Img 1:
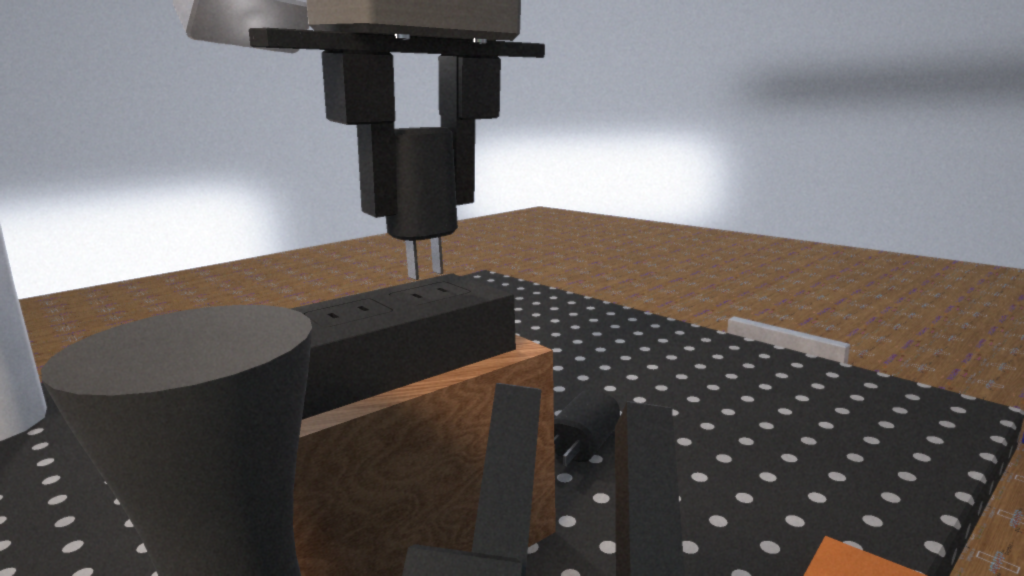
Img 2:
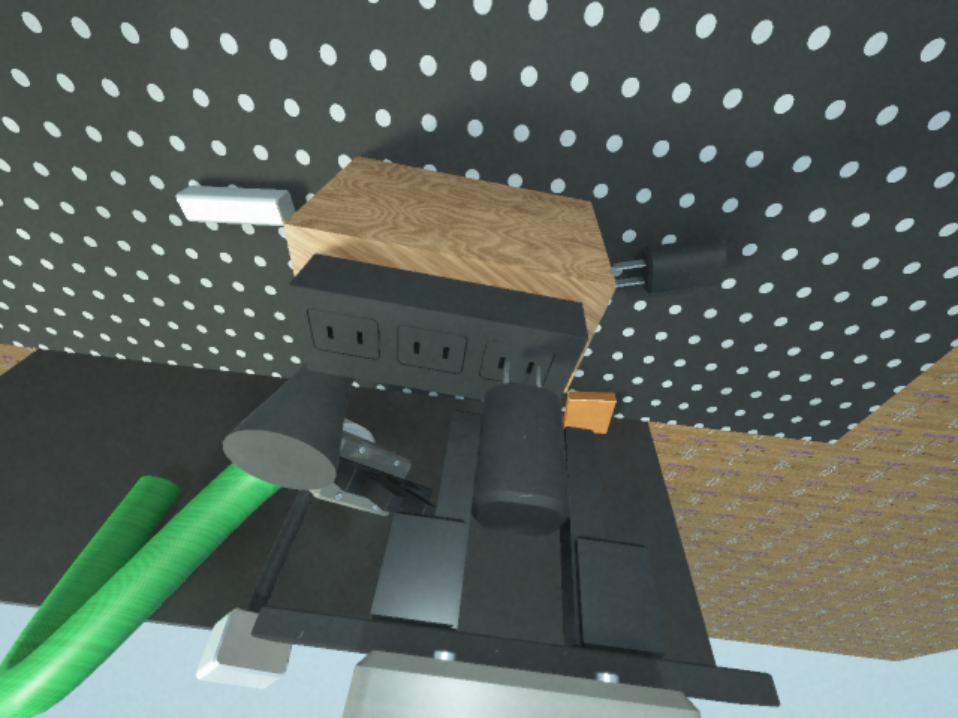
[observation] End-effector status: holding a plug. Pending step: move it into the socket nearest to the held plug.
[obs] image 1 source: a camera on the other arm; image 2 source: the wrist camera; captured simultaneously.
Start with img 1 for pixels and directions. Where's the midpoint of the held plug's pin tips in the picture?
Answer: x=426, y=275
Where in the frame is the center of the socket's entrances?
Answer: x=429, y=292
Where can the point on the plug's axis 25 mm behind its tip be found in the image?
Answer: x=421, y=219
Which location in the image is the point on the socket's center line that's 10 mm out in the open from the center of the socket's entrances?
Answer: x=428, y=270
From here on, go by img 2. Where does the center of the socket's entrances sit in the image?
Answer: x=515, y=365
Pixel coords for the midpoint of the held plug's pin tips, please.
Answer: x=521, y=368
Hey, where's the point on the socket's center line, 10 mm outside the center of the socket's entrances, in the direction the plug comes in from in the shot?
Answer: x=515, y=382
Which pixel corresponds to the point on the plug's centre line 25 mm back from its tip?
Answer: x=520, y=416
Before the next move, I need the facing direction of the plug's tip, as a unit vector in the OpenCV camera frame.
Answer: [0.09, -0.68, 0.73]
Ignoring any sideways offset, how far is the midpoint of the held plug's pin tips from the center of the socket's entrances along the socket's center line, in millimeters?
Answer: 6.4 mm
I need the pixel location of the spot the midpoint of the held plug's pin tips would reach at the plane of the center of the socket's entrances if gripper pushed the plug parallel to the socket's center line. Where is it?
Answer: x=521, y=358
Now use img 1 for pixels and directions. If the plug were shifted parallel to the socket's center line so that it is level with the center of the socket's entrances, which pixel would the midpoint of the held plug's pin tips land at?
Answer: x=427, y=289
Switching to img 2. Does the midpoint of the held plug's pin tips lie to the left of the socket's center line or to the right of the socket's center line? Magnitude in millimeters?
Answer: 2.5 mm right
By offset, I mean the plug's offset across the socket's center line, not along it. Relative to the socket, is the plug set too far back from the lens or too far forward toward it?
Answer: Too far forward toward the lens, 4.6 mm.
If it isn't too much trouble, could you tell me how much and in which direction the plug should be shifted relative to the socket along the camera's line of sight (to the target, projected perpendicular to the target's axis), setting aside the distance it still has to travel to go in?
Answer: 4.6 mm away from the camera
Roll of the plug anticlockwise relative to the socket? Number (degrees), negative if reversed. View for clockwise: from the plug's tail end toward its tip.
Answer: 3
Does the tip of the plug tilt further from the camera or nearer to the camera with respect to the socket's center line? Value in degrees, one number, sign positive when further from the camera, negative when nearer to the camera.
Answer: 0
